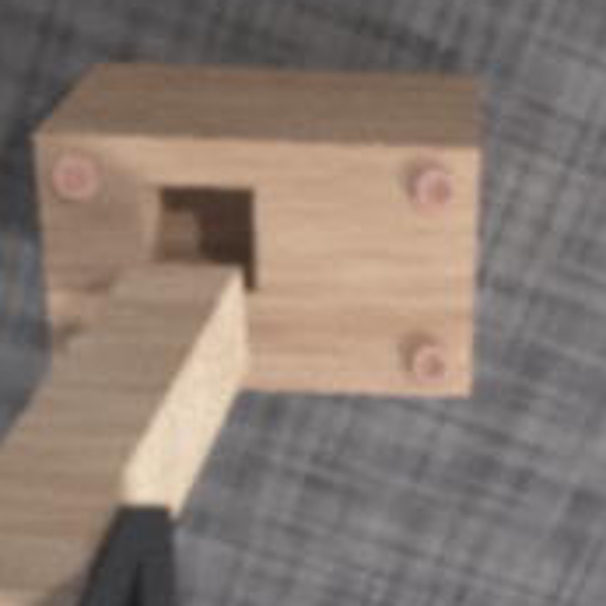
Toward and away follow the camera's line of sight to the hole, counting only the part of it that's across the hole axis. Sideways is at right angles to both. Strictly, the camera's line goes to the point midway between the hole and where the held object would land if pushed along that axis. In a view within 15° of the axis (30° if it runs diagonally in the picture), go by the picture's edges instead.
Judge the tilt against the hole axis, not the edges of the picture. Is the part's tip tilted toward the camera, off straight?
Yes.
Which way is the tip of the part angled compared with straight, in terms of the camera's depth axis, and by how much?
Toward the camera, 5°
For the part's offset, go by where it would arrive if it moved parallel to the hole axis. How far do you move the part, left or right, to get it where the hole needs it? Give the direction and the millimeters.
3 mm left
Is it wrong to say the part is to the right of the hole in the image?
No
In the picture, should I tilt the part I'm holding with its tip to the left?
Yes
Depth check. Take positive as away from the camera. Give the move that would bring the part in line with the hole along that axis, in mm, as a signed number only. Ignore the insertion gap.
-7
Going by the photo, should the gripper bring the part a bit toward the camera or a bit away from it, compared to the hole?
A bit toward the camera, 7 mm.
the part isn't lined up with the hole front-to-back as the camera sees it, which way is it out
back, away from the camera
